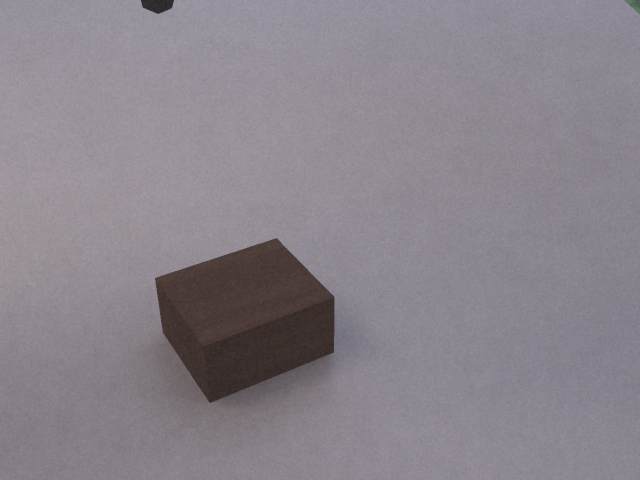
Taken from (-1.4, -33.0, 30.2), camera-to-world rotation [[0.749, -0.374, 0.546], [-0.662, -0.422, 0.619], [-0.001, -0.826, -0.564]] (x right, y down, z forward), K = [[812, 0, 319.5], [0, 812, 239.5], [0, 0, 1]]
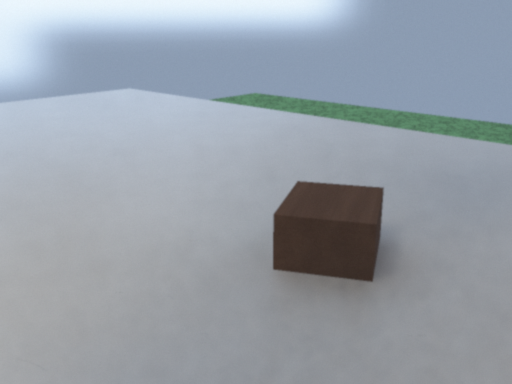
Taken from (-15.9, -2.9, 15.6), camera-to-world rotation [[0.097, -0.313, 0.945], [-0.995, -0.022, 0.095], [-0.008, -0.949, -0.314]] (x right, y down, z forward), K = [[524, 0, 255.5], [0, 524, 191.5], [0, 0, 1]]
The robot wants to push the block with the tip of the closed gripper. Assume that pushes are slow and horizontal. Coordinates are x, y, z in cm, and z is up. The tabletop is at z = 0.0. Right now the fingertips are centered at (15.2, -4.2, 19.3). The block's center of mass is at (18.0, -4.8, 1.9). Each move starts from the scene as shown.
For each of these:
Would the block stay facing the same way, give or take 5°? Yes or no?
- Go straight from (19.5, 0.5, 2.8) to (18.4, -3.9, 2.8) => Yes
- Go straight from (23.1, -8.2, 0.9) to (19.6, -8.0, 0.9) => No
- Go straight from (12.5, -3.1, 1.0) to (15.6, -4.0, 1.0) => Yes
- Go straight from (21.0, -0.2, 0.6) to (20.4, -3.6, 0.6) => No
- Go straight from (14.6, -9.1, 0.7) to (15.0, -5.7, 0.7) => No
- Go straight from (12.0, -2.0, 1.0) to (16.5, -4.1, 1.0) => Yes
